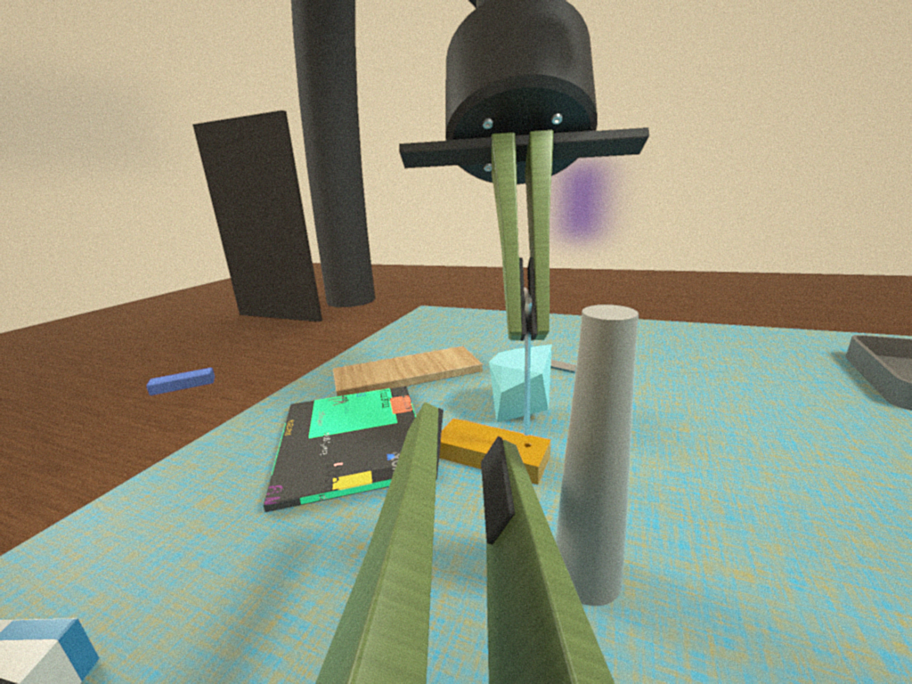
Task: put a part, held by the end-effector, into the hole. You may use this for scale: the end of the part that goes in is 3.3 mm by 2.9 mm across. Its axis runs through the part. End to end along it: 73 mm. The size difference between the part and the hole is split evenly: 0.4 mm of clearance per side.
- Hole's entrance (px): (527, 444)
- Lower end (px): (526, 434)
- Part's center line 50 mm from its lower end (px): (527, 343)
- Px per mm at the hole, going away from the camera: 1.1
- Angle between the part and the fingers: 31°
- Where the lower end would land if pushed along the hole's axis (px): (526, 447)
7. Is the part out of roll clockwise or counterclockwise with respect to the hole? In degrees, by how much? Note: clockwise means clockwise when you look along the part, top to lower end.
Unclear from this view: somewhere between 24° clockwise and 39° counterclockwise. I'd look again from closer, or from another side.
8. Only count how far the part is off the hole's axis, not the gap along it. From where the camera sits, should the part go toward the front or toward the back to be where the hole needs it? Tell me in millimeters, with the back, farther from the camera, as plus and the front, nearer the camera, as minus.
+3 mm
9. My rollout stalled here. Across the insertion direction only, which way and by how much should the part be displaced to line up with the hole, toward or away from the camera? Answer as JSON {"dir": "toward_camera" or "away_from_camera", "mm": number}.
{"dir": "away_from_camera", "mm": 3}
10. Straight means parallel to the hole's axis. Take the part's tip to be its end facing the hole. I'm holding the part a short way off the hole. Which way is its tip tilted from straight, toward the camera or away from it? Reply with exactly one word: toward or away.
toward
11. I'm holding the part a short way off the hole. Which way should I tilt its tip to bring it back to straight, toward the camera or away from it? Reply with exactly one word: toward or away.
away
